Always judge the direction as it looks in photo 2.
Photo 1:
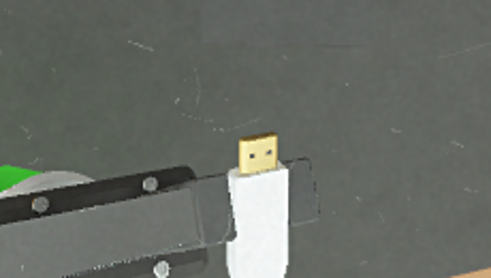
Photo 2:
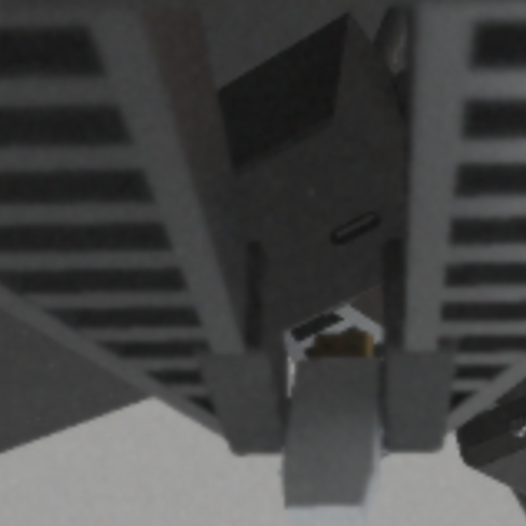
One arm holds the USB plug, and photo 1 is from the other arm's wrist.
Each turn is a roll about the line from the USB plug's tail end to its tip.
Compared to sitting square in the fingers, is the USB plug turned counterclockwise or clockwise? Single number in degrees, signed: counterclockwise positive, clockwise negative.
4
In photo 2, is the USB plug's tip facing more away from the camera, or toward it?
away
